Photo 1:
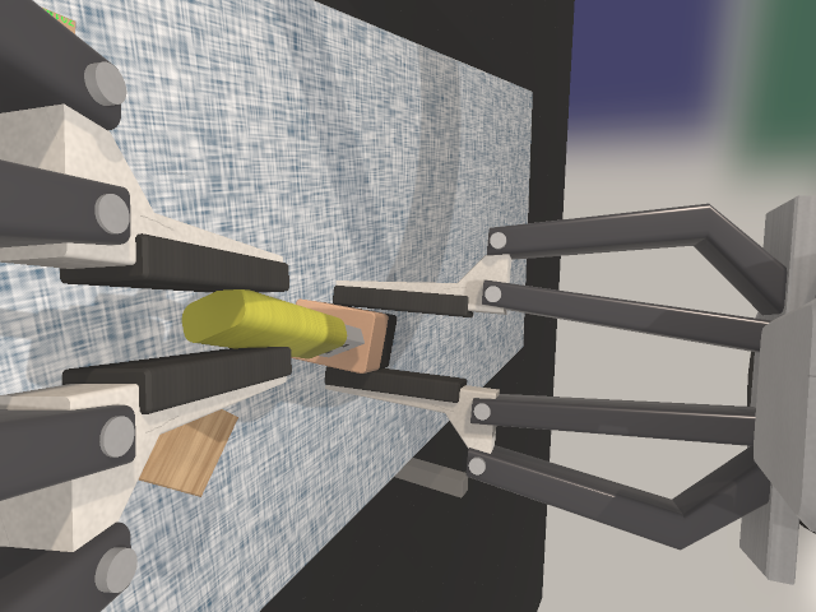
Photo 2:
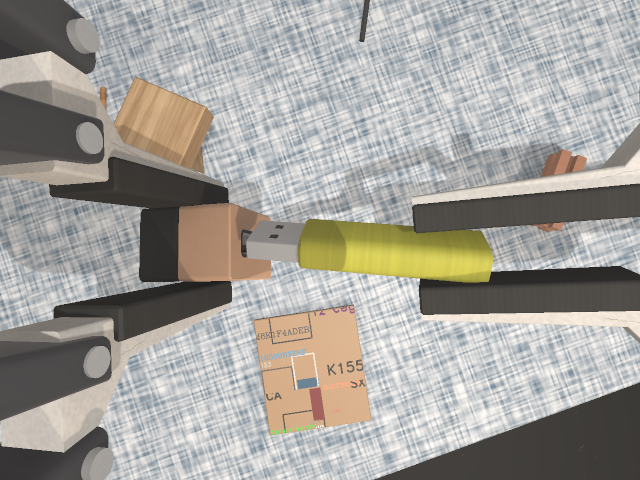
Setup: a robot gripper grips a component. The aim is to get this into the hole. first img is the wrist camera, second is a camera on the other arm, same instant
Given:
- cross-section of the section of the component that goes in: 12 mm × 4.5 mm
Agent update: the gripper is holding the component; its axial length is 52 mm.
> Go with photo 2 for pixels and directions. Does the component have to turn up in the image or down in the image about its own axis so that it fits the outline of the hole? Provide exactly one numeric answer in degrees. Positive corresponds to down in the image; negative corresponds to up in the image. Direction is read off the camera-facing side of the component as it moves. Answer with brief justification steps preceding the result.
Across its tip, its midline runs from (253,229) to (254,246)
Matched to the hole, that would run from (254,228) to (252,247)
So it's rolled about 30° down in the image
Final answer: -30
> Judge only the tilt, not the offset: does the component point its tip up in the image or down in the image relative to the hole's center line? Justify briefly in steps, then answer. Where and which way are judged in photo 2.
Tip at (253,238)
50 mm back along its center line: (473,255)
If it were straight, that would be at (479,229)
The difference has a component of 27.1 px down in the image
At about 4.69 px/mm, that's 27.1 / 4.69 = 5.8 mm
Its tail end leans asin(5.8 / 50) = 7° that way, so its tip points up in the image
Final answer: Up
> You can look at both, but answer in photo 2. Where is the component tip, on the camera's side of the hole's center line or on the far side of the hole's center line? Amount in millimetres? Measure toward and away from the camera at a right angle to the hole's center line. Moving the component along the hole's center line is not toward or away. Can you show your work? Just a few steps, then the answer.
Photo 2: tip at (253,238), hole at (253,244)
Photo 1: tip at (344,343), hole at (329,335)
Let g be the gap along the axis, d the offset away from photo 2's camera, and s the offset downward in photo 2
s ≈ -1.6 mm
In photo 2 it looks 0.1 mm out along the axis: 0.92 g + 0.4 d = 0.1
In photo 1 it looks -4.2 mm out along the axis: 0.4 g + 0.91 d - 0.11 s = -4.2
Solving: g = 2.7 mm, d = -6.0 mm
Final answer: 6.0 mm to the camera's side
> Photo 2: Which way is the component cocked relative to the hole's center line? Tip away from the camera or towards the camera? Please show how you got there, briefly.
If it were straight, the component would be seen about 66° from end-on
It's seen about 74° from end-on
Its tail end leans 74 - 66 = 8° away from the camera, so its tip points towards the camera
Final answer: Towards
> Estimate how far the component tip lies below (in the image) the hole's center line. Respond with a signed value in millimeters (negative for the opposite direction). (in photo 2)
-1.6
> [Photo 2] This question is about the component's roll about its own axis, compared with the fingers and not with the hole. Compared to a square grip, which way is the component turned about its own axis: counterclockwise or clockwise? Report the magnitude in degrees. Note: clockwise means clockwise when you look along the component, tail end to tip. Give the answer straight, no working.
19 deg counterclockwise
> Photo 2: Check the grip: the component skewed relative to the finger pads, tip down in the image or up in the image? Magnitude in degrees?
10 deg up
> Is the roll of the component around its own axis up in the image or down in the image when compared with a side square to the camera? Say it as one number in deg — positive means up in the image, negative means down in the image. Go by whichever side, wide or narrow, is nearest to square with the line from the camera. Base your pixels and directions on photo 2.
-27
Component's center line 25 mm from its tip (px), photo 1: (294,332)
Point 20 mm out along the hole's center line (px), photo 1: (297,336)
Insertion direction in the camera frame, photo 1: [0.25, 0.05, 0.97]
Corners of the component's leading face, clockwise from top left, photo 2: (260,219), (261,236), (246,258), (245,240)
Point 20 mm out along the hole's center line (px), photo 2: (330,242)
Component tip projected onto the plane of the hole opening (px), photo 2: (243,238)
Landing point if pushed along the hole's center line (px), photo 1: (348,343)
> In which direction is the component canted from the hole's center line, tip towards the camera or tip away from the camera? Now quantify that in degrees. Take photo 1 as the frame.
6 deg towards
